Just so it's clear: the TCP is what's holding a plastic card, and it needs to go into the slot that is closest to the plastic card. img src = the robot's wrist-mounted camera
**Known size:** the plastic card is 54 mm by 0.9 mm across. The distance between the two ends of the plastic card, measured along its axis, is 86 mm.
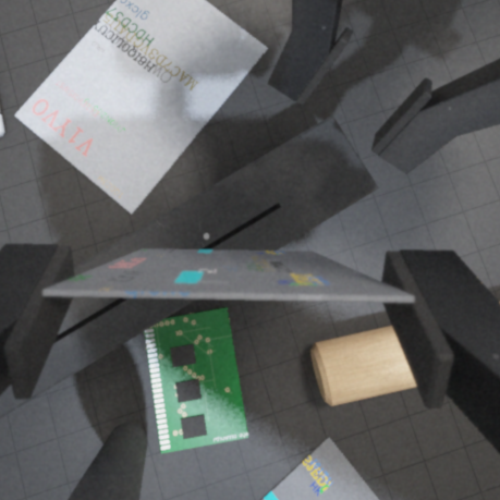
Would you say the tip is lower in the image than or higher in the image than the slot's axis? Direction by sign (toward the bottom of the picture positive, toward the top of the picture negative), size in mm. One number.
0.6
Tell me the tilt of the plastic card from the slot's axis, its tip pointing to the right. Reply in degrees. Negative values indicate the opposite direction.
1
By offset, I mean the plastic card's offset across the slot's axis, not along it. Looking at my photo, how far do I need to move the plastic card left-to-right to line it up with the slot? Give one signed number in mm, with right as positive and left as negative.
-5.1 mm
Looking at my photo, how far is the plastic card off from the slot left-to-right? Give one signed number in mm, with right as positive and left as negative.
+5.1 mm
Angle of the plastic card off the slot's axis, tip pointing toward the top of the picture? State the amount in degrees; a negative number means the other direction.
-1
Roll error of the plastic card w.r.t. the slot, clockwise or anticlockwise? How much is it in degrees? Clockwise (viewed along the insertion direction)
31° clockwise
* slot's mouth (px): [211, 245]
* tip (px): [227, 251]
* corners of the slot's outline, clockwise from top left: [142, 284], [277, 203], [279, 207], [144, 289]
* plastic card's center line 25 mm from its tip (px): [227, 258]
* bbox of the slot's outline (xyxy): [142, 203, 279, 289]
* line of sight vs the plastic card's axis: 4°
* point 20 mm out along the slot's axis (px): [210, 251]
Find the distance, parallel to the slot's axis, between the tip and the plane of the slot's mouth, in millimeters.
Hard to tell from nearly end-on: probably 8 to 26 mm. A side view would settle it.
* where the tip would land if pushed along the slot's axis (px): [226, 247]
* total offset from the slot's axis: 5.1 mm
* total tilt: 2°
